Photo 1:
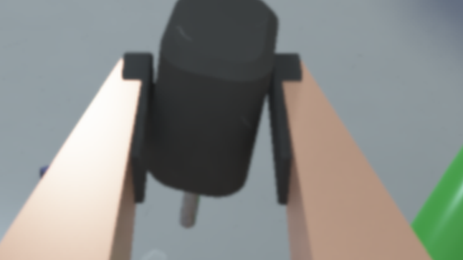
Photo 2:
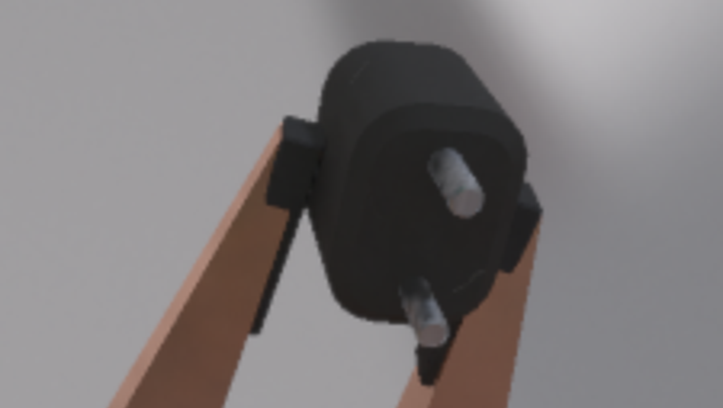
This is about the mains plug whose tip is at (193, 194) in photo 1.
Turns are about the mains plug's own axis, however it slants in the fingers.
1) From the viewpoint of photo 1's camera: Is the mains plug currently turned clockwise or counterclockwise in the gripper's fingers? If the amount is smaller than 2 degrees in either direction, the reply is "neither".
Clockwise

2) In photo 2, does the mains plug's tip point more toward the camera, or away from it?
Toward

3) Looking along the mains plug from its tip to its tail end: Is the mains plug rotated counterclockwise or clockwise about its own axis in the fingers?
Counterclockwise

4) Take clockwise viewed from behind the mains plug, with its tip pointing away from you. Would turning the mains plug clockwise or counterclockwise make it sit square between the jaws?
Counterclockwise

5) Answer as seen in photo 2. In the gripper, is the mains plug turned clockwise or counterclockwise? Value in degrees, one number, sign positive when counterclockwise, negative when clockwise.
8.8
